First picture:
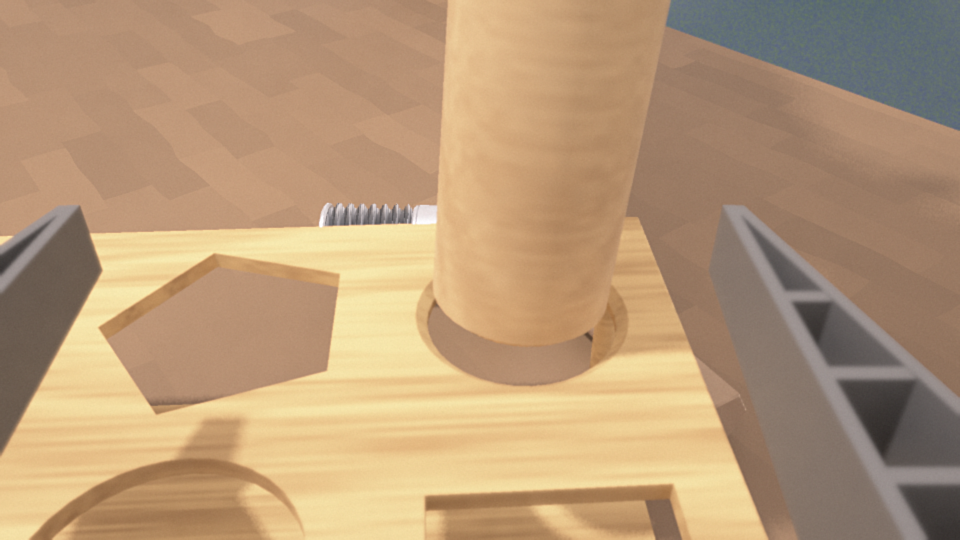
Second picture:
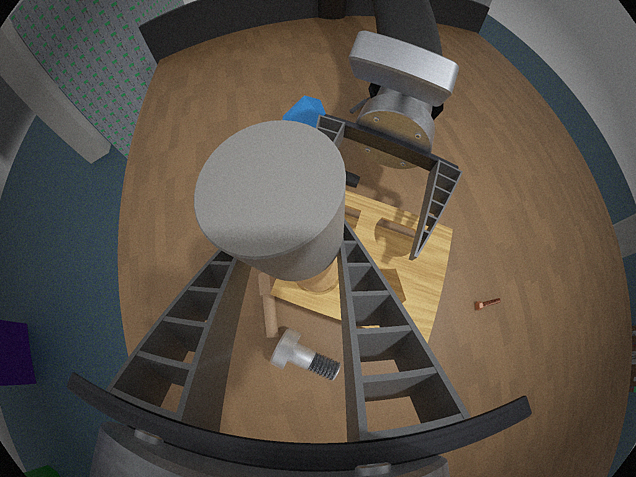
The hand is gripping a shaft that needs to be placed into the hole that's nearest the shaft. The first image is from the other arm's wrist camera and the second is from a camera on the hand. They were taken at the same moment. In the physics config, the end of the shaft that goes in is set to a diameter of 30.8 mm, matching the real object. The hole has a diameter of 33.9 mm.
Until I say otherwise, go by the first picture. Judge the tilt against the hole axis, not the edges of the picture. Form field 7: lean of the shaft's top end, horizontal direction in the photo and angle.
Right, 4°
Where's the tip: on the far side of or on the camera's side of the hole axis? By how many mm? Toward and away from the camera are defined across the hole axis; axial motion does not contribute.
Far side, 1.2 mm
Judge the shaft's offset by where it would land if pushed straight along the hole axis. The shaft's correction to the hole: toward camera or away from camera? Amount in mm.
Toward camera, 1.2 mm.
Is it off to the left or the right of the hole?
left
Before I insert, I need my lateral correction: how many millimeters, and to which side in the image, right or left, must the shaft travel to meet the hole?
0.6 mm, right
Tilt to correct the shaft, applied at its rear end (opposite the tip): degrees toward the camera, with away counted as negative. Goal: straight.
2°
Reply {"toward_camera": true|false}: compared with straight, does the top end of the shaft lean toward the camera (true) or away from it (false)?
{"toward_camera": false}
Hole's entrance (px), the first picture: (521, 311)
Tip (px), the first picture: (518, 298)
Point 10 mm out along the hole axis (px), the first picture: (523, 266)
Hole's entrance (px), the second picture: (317, 270)
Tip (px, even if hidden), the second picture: (317, 271)
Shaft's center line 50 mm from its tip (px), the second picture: (309, 258)
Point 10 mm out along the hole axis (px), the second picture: (317, 268)
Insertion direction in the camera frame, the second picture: [0.00, 0.31, 0.95]
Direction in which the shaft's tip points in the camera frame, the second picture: [0.08, 0.30, 0.95]
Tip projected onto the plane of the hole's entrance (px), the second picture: (317, 272)
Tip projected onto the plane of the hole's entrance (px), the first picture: (518, 307)
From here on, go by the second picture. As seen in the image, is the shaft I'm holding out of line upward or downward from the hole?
downward
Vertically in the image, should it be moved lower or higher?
Higher
